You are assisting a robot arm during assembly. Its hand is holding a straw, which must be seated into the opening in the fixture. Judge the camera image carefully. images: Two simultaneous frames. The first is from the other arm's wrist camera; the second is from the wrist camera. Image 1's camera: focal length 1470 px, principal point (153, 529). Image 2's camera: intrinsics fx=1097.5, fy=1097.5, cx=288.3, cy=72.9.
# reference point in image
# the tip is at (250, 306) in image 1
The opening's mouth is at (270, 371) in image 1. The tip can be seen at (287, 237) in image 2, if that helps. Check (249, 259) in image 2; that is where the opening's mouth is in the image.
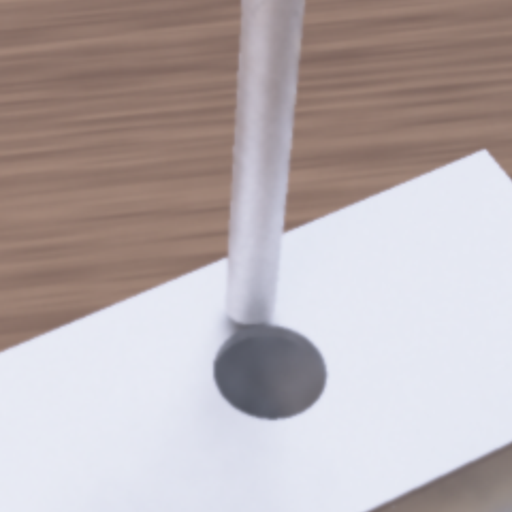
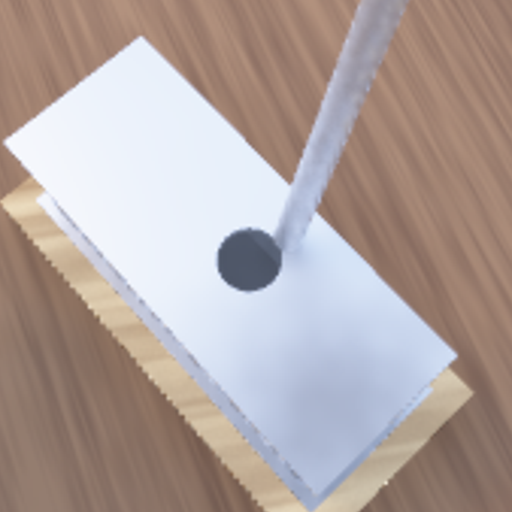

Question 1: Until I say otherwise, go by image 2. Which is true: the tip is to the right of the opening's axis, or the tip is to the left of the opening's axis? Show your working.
Tip at (287, 237), opening at (249, 259)
Gap along the axis ≈ 0.8 mm
Pushed straight in, it lands at (287, 239)
Its miss has a component of 38.7 px to the right
Scale that way ≈ 5.84 px/mm
Offset = 38.7 / 5.84 = 6.6 mm
Answer: right

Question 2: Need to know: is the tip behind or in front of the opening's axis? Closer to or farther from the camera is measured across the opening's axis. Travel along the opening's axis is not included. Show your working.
Image 2: tip at (287, 237), opening at (249, 259)
Image 1: tip at (250, 306), opening at (270, 371)
Let g be the gap along the axis, d the offset away from image 2's camera, and s the offset to the right in image 2
s ≈ 6.6 mm
In image 2 it looks 3.2 mm out along the axis: 0.29 g + 0.96 d - 0.06 s = 3.2
In image 1 it looks 6.1 mm out along the axis: 0.57 g + 0.06 d + 0.82 s = 6.1
Solving: g = 0.8 mm, d = 3.5 mm
Answer: behind

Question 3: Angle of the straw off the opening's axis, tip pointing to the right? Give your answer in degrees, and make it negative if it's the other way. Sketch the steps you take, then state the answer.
Tip at (287, 237)
50 mm back along its center line: (343, 101)
If it were straight, that would be at (292, 118)
The difference has a component of 51.6 px to the right
At about 7.61 px/mm, that's 51.6 / 7.61 = 6.8 mm
Its rear end leans asin(6.8 / 50) = 8° that way, so its tip points to the left
Answer: -8

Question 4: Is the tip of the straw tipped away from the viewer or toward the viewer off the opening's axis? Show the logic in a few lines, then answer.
Tip at (287, 237)
50 mm back along its center line: (343, 101)
If it were straight, that would be at (292, 118)
The difference has a component of 18.2 px away from the viewer
At about 6.93 px/mm, that's 18.2 / 6.93 = 2.6 mm
Its rear end leans asin(2.6 / 50) = 3° that way, so its tip points toward the viewer
Answer: toward
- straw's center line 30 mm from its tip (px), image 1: (269, 49)
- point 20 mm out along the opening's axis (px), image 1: (291, 240)
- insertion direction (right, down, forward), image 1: [-0.02, 0.47, 0.88]
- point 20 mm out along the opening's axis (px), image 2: (246, 221)
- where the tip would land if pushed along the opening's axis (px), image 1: (249, 311)

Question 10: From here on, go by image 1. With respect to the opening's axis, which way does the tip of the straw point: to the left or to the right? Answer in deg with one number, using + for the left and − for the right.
-2

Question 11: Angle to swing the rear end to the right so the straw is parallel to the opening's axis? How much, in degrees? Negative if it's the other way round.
2
